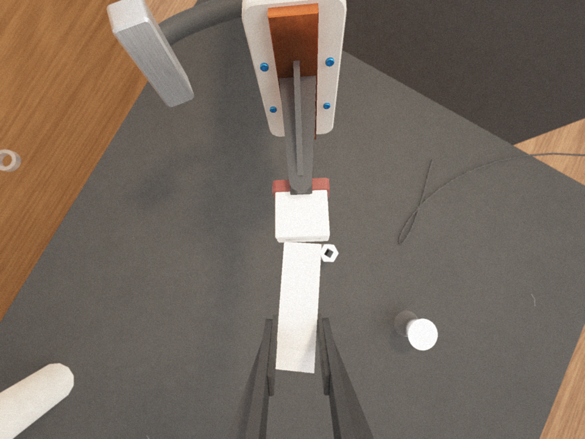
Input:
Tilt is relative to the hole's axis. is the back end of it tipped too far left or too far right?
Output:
left

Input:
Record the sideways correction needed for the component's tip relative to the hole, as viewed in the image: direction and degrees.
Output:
Left, 6°

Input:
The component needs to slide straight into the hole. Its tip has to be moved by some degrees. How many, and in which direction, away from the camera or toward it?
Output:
10 degrees, away from the camera.

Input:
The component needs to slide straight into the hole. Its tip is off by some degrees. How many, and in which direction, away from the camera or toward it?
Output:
10 degrees, toward the camera.

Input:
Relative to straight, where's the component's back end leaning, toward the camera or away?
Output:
It's leaning away from the camera.

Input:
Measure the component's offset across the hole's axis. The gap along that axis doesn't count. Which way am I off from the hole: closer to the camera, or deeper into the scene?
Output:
Closer to the camera.

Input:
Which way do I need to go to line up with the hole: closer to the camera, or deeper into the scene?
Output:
Deeper into the scene.
